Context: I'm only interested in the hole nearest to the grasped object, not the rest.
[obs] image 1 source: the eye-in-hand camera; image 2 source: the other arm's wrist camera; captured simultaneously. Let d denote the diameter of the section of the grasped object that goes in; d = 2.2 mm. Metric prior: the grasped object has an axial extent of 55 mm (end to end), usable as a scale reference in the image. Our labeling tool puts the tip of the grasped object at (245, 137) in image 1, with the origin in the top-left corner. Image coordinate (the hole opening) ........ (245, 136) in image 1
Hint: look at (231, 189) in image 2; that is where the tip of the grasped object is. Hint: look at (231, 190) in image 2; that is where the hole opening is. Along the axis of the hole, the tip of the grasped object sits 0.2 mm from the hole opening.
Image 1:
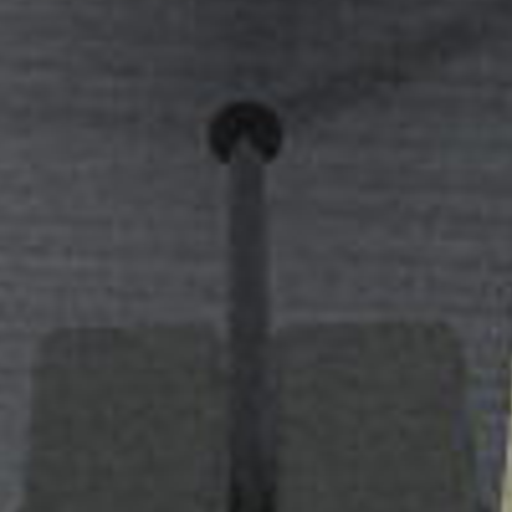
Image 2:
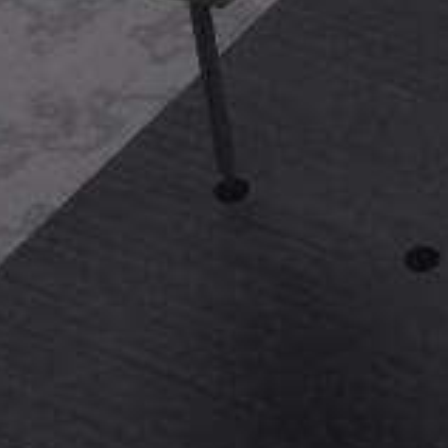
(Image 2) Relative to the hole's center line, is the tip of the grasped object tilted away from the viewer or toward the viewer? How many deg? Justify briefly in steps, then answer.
If it were straight, the grasped object would be seen about 48° from end-on
It's seen about 54° from end-on
Its back end leans 54 - 48 = 6° away from the viewer, so its tip points toward the viewer
Final answer: toward, 6°
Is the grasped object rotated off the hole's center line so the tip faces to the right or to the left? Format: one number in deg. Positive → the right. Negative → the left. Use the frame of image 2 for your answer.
-3
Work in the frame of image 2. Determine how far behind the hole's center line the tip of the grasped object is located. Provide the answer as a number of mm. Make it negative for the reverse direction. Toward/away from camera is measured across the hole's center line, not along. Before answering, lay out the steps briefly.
Image 2: tip at (231, 189), hole at (231, 190)
Image 1: tip at (245, 137), hole at (245, 136)
Let g be the gap along the axis, d the offset away from image 2's camera, and s the offset to the right in image 2
s ≈ 0.0 mm
In image 2 it looks 0.1 mm out along the axis: 0.75 g + 0.66 d = 0.1
In image 1 it looks 0.0 mm across the axis (right is positive): 0.68 d - 0.73 s = 0.0
Solving: g = 0.1 mm, d = 0.0 mm
Final answer: 0.0
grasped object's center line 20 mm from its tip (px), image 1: (248, 342)
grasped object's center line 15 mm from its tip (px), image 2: (212, 81)
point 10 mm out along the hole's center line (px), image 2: (215, 125)
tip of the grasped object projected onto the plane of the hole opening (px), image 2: (231, 190)
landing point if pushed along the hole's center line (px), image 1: (245, 136)
